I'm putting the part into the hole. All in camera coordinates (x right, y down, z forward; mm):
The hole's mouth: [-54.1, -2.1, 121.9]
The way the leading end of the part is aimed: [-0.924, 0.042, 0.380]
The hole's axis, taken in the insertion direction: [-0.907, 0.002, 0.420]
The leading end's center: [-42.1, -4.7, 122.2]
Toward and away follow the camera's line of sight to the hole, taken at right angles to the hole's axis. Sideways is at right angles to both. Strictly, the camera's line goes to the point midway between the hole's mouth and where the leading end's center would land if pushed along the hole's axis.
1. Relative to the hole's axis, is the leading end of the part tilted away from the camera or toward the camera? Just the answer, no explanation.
toward
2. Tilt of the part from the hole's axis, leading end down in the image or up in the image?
down
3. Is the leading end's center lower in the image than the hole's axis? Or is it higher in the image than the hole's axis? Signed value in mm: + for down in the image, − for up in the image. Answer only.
-2
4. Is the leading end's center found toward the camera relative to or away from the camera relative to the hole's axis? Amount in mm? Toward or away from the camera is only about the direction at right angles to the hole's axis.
away, 5 mm
